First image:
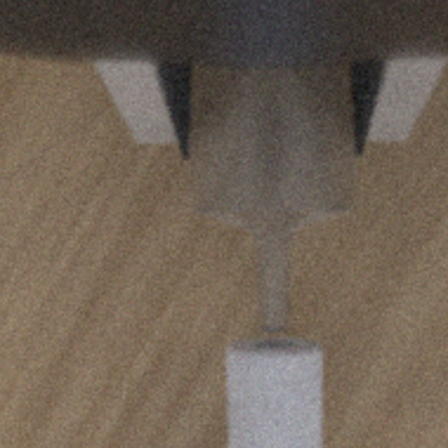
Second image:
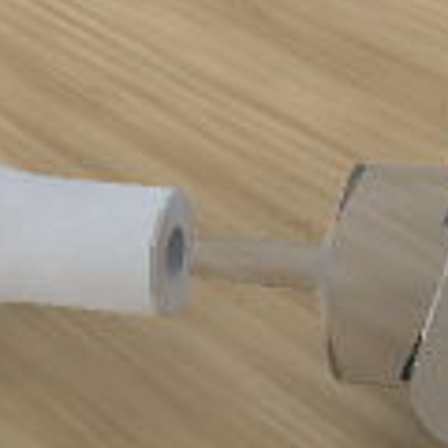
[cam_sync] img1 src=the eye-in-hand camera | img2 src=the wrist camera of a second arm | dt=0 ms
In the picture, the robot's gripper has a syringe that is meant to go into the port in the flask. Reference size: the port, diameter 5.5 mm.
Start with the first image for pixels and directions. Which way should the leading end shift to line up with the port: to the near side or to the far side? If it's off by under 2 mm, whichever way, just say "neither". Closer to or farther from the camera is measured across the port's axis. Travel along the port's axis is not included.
neither
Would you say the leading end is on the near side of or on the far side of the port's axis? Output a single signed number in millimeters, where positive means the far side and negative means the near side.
-0.1
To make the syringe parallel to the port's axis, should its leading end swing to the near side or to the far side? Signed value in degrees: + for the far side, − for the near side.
0
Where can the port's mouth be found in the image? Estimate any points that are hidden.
(274, 344)
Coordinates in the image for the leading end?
(274, 329)
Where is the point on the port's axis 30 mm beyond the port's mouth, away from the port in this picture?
(271, 110)
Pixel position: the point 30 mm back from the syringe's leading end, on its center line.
(271, 95)
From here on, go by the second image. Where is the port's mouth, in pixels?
(175, 253)
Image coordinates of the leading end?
(194, 255)
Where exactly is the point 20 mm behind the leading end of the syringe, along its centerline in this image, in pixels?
(399, 276)
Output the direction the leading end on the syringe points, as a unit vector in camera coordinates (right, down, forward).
[-0.97, -0.09, 0.21]
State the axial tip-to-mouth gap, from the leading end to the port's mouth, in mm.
2.0 mm
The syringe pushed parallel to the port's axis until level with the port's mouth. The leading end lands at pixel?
(175, 253)
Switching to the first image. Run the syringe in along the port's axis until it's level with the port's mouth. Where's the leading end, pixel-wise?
(274, 344)
